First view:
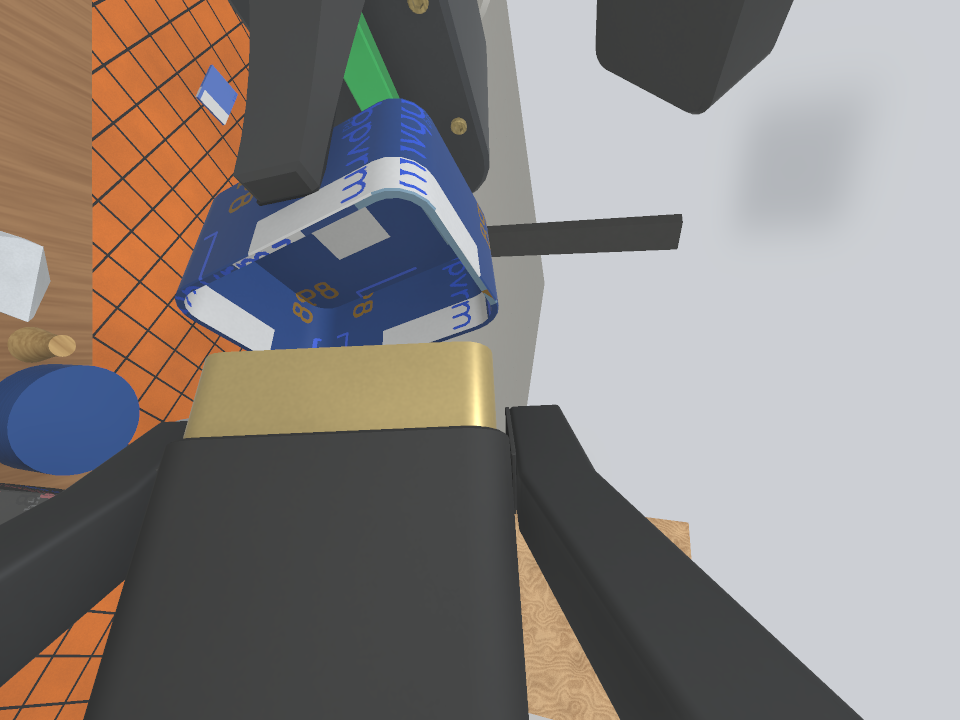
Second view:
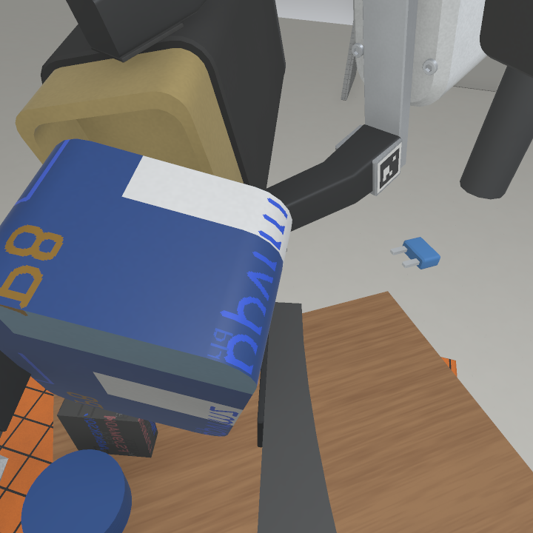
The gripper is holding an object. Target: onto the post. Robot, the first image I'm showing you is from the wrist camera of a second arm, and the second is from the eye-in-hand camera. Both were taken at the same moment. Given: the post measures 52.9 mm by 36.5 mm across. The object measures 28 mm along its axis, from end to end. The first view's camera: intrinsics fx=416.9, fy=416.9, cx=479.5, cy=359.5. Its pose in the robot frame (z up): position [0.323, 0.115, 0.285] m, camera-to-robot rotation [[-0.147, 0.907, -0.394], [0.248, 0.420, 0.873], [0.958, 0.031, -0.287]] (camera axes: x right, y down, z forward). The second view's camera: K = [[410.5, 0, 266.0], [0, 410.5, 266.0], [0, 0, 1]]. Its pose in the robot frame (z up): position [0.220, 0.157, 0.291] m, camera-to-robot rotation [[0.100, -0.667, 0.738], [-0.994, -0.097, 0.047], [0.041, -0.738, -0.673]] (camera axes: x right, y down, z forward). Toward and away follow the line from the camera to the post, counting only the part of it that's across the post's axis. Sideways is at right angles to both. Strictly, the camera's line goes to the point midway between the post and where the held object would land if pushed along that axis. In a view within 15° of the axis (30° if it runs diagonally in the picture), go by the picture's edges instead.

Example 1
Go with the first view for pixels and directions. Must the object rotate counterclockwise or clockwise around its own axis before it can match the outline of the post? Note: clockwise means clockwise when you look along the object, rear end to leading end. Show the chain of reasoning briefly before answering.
Across its leading end, its midline runs from (246, 351) to (470, 261)
Matched to the post, that would run from (209, 323) to (483, 298)
So it's rolled about 23° clockwise
Answer: Counterclockwise
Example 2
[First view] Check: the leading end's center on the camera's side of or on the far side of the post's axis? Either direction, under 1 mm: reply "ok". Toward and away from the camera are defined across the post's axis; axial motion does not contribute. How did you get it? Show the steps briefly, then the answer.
The first view: leading end at (347, 310), post at (369, 386)
The second view: leading end at (176, 258), post at (148, 206)
Let g be the gap along the axis, d the offset away from the first view's camera, and s the offset to the right in the first view
s ≈ -6.0 mm
In the first view it looks 15.4 mm out along the axis: 0.92 g - 0.38 d - 0.01 s = 15.4
In the second view it looks 8.2 mm out along the axis: 0.76 g + 0.55 d - 0.35 s = 8.2
Solving: g = 13.5 mm, d = -7.6 mm
Answer: Camera's side
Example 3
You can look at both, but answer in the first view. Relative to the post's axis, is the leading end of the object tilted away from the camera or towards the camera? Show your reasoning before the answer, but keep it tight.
Leading end at (347, 310)
20 mm back along its center line: (354, 244)
If it were straight, that would be at (356, 237)
The difference has a component of 7.1 px away from the camera
At about 2.91 px/mm, that's 7.1 / 2.91 = 2.4 mm
Its rear end leans asin(2.4 / 20) = 7° that way, so its leading end points towards the camera
Answer: Towards
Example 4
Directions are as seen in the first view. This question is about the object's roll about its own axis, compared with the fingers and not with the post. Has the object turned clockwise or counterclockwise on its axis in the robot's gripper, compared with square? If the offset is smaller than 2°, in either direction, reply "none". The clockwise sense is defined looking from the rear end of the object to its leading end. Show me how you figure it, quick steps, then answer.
Across its leading end, its midline runs from (246, 351) to (470, 261)
Square in the fingers, that would run from (229, 340) to (478, 277)
So it's rolled about 10° clockwise
Answer: Clockwise
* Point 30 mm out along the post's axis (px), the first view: (378, 274)
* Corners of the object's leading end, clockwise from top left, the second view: (42, 125), (302, 198), (250, 332), (104, 293)
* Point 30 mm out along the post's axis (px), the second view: (103, 319)
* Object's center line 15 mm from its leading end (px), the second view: (152, 322)
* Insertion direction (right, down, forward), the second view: [0.11, -0.80, 0.60]
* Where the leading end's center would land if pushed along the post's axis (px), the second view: (190, 213)
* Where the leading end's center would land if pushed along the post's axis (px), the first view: (340, 369)
